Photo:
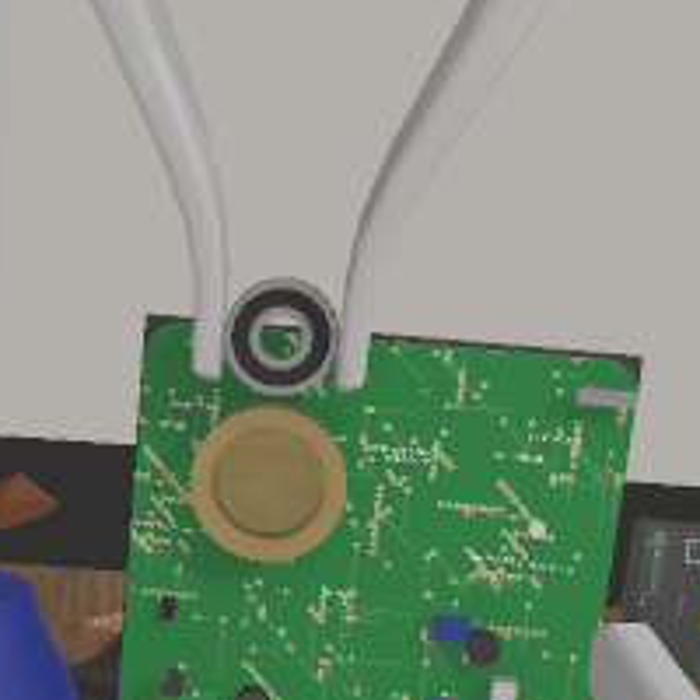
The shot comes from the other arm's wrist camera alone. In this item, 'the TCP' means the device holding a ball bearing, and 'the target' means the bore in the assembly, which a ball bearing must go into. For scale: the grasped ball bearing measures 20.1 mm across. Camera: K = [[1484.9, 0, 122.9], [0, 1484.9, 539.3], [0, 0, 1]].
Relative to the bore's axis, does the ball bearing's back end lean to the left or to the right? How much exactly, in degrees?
0 degrees
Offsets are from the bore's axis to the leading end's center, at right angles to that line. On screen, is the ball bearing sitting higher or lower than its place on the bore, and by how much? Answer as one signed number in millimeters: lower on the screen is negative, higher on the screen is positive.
+27.5 mm
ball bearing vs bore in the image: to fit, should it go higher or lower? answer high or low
low
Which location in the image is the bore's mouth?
(268, 485)
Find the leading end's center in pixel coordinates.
(282, 334)
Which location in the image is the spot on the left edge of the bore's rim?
(212, 484)
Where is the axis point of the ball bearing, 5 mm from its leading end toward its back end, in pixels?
(281, 337)
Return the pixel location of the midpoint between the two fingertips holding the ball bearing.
(277, 375)
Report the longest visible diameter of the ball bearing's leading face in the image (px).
115
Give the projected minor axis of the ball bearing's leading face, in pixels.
112
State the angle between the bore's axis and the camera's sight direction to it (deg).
11
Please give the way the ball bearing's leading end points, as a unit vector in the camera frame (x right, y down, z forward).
[0.14, -0.22, 0.97]
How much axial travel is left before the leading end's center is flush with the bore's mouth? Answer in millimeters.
Hard to tell when looking along the axis: about 0 to 25 mm. A look from the side would settle it.
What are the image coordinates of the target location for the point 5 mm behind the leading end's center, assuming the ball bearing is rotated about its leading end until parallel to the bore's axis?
(281, 337)
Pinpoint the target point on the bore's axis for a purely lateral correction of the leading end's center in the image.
(267, 487)
